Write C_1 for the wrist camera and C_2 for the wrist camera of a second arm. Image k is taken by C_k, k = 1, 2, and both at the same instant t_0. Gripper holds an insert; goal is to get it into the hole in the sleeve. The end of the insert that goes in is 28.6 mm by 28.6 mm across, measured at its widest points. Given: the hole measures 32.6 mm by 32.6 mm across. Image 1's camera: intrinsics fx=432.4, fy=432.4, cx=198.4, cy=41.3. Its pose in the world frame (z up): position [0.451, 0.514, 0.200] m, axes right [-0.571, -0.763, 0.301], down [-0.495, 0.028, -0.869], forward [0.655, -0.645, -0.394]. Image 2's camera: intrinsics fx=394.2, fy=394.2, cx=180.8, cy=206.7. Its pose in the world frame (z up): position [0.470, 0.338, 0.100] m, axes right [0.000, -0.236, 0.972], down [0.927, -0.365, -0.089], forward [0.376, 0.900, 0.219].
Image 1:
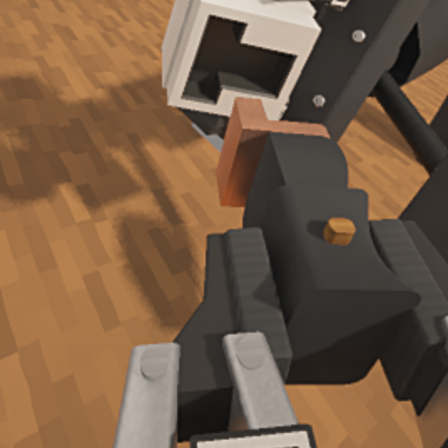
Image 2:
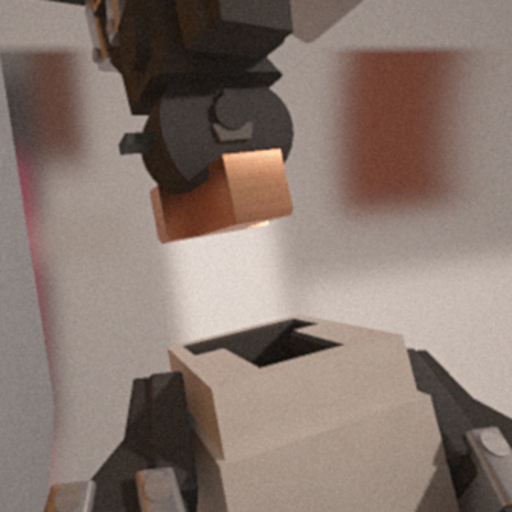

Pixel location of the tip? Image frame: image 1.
(271, 137)

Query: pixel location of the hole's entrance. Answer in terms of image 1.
(241, 68)

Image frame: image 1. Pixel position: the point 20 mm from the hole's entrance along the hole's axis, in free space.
(252, 104)

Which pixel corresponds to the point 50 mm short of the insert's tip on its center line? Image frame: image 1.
(326, 312)

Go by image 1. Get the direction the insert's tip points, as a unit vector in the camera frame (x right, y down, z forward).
[-0.08, -0.50, 0.86]

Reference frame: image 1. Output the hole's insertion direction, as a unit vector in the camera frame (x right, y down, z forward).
[-0.08, -0.50, 0.86]

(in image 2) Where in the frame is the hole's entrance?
(266, 341)

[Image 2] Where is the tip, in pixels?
(234, 228)

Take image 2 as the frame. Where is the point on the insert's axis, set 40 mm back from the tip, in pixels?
(200, 69)

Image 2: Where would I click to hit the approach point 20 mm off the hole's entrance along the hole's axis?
(249, 259)

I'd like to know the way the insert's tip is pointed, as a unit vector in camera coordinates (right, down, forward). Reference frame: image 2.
[0.19, 0.97, -0.13]

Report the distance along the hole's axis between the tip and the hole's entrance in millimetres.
28 mm

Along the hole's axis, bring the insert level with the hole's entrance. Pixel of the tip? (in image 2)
(259, 351)

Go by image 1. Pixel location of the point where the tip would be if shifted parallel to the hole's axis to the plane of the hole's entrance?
(253, 82)

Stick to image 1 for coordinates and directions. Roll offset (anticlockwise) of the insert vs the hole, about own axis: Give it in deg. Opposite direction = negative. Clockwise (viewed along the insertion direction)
7

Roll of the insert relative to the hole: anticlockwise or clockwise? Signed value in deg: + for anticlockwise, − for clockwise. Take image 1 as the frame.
7

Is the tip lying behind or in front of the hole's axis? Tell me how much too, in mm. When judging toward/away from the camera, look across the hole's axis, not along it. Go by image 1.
behind, 7 mm

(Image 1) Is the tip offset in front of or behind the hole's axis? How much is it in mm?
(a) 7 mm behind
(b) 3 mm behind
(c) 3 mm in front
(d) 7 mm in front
a
